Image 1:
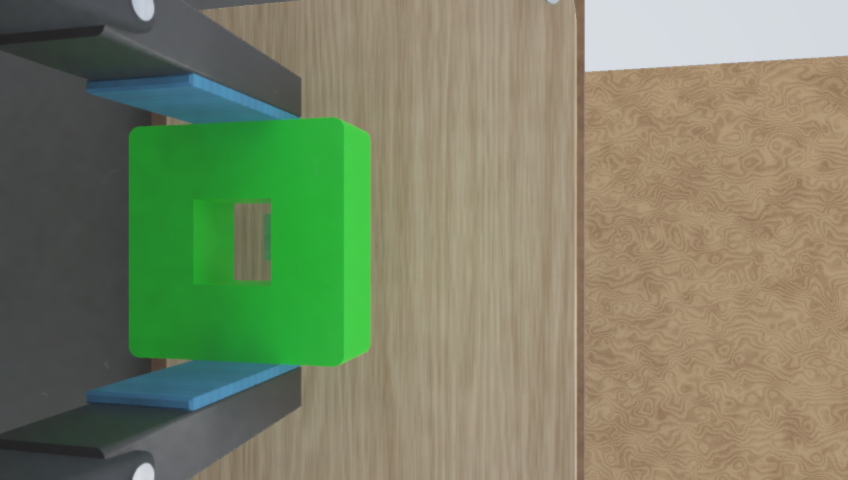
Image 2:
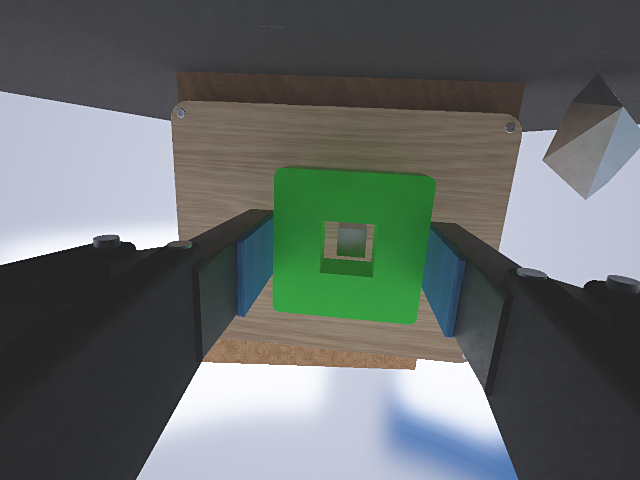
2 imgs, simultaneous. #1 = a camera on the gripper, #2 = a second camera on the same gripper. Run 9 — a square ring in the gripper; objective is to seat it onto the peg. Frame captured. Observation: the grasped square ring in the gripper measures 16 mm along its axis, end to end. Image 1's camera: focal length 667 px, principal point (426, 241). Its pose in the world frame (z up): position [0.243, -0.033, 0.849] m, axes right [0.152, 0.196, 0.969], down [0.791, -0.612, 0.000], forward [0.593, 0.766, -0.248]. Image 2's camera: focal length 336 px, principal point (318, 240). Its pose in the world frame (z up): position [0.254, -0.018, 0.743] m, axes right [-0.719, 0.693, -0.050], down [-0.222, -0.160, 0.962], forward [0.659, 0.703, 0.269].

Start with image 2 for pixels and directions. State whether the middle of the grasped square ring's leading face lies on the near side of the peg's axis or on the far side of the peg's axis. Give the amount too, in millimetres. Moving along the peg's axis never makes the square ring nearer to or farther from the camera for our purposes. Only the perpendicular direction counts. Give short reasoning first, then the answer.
Image 2: leading end at (348, 236), peg at (351, 243)
Image 1: leading end at (268, 241), peg at (285, 236)
Let g be the gap along the axis, d the offset away from image 2's camera, and s the offset to the right in image 2
s ≈ -1.1 mm
In image 2 it looks -2.3 mm out along the axis: 0.27 g + 0.96 d + 0.02 s = -2.3
In image 1 it looks 3.7 mm out along the axis: 0.44 g - 0.9 d + 0.03 s = 3.7
Solving: g = 2.3 mm, d = -3.0 mm
Answer: Near side, 3.0 mm
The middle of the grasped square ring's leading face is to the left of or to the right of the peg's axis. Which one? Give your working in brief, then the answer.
Leading end at (348, 236), peg at (351, 243)
Gap along the axis ≈ 2.3 mm
Pushed straight on, it lands at (349, 235)
Its miss has a component of 3.0 px left
Scale that way ≈ 2.64 px/mm
Offset = 3.0 / 2.64 = 1.1 mm
Answer: Left
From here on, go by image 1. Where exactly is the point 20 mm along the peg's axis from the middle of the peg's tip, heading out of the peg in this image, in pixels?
(241, 236)
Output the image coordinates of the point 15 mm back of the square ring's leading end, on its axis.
(234, 241)
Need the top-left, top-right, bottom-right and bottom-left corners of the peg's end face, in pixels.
(264, 213), (307, 213), (307, 260), (264, 260)
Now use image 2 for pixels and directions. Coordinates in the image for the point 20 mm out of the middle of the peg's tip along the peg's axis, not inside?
(350, 259)
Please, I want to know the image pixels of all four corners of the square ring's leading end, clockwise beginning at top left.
(284, 164), (426, 173), (408, 304), (281, 292)
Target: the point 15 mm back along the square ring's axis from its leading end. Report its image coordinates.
(348, 248)
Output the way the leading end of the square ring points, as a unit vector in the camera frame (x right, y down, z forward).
[0.11, -0.26, 0.96]
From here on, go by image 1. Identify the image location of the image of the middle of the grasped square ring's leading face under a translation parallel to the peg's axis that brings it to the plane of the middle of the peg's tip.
(273, 241)
